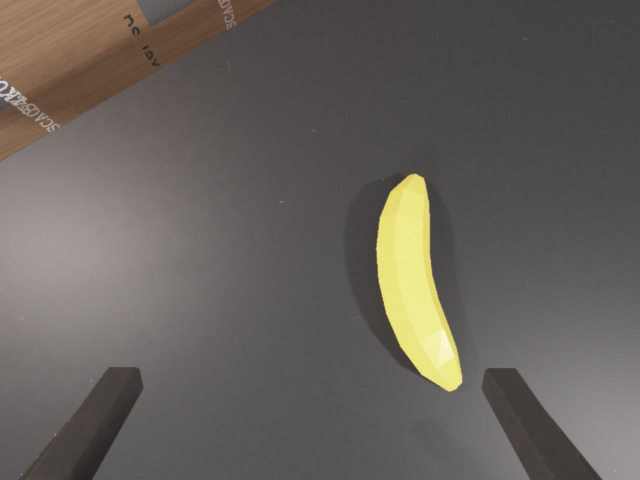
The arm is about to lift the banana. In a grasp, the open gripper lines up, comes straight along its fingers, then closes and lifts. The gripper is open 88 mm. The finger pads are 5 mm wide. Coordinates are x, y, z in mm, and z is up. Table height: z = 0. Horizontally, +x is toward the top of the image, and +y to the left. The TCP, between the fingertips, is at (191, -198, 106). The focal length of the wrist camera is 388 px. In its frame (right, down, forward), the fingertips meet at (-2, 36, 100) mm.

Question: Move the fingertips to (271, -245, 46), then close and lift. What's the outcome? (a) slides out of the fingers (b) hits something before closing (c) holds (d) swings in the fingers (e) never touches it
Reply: e

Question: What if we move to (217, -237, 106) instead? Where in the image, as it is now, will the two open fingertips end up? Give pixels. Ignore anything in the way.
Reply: (295, 277) and (613, 279)

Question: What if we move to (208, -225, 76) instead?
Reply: (262, 313) and (516, 314)
